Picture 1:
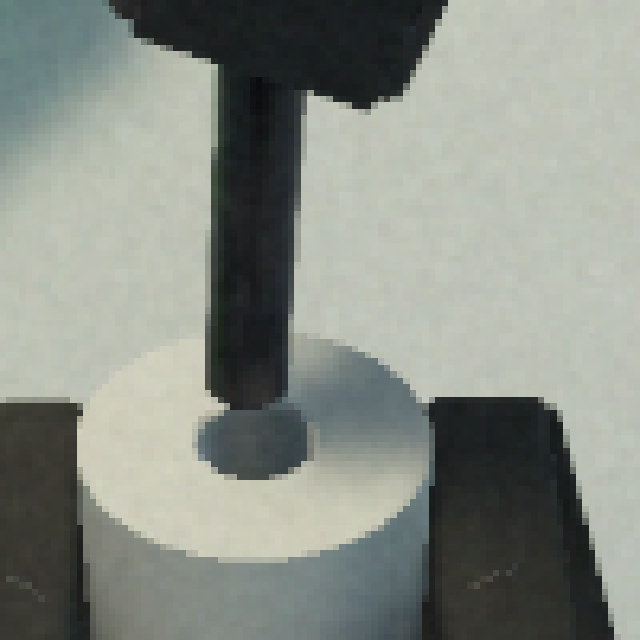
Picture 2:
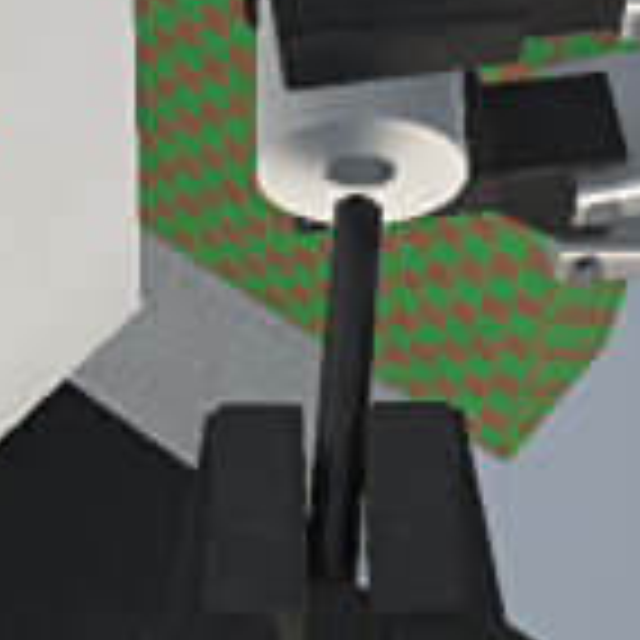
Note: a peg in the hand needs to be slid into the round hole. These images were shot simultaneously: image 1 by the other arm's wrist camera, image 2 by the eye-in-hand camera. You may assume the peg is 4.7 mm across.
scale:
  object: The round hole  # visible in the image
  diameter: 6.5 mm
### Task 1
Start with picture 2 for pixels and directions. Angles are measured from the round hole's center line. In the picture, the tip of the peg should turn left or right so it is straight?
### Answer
left
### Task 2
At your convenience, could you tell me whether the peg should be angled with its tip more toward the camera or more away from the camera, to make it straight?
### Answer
Toward
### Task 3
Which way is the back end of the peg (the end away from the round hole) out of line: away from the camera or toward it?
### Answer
Toward it
